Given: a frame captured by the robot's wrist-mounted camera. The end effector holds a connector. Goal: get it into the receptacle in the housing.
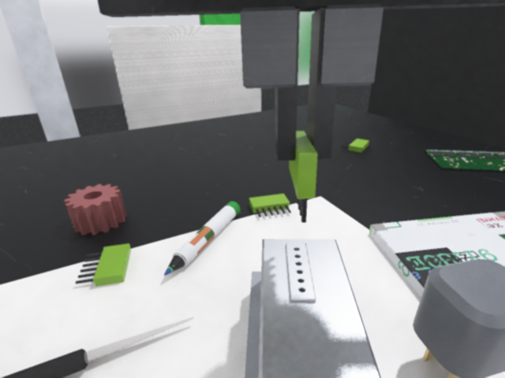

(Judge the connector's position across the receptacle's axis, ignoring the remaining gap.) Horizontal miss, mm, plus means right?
-1 mm
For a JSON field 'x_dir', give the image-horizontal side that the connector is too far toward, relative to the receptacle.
left
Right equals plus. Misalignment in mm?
-1 mm
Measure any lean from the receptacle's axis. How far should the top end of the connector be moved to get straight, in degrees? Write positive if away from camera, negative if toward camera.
-3°
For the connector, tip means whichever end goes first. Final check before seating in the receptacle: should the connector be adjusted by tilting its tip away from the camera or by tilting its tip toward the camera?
It should be adjusted by tilting its tip 3° away from the camera.
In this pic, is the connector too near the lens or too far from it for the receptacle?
Too far
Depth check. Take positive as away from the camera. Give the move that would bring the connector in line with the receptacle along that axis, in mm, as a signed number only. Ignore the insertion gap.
-7
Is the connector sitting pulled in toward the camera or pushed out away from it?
Pushed out away from the camera, 7 mm.
